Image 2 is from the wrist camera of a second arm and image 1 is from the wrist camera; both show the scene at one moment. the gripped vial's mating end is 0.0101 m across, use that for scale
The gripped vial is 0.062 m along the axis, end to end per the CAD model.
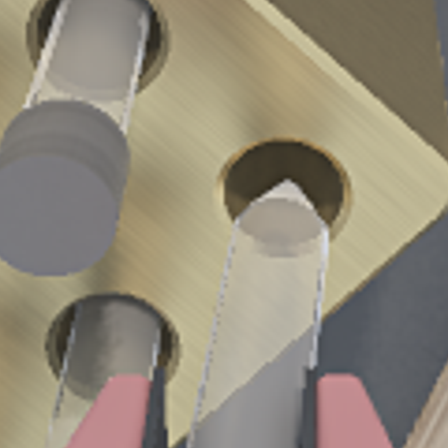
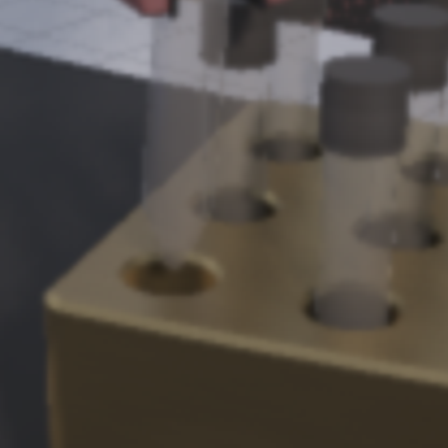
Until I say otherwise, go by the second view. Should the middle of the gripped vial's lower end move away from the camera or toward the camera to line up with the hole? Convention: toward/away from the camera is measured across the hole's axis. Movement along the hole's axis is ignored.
Away
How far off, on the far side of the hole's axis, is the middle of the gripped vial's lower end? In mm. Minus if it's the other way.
-2
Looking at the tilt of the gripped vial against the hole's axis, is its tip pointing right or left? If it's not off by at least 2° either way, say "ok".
Left
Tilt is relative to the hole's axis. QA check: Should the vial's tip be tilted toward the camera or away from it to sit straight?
The tip should be tilted 3° away from the camera.
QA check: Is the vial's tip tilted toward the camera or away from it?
The tip is tilted 3° toward the camera.
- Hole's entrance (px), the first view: (283,198)
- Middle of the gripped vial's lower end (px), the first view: (287,191)
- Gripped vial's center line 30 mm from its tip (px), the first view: (258,371)
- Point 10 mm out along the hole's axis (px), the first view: (280,249)
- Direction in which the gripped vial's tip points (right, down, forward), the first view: [0.05, -0.33, 0.94]
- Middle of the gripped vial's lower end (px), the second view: (173,265)
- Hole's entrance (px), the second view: (170,272)
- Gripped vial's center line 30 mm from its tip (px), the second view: (187,61)
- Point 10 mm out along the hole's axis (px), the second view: (171,209)
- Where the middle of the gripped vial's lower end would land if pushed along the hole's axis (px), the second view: (173,279)
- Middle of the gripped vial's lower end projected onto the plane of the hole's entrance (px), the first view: (288,180)
